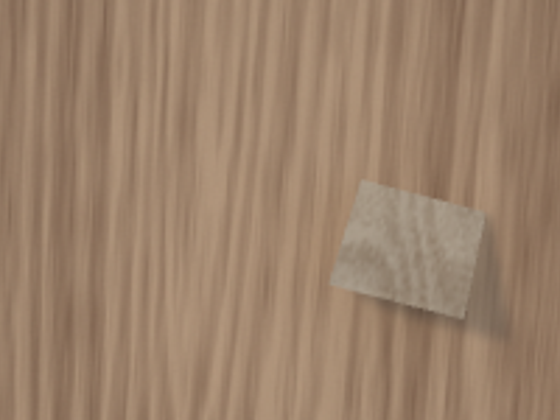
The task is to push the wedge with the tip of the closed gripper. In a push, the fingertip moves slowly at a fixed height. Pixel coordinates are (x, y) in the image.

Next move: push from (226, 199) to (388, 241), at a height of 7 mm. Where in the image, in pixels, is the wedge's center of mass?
(407, 261)

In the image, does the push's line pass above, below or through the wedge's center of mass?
Above it

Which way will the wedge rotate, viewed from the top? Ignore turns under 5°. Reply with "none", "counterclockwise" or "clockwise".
clockwise
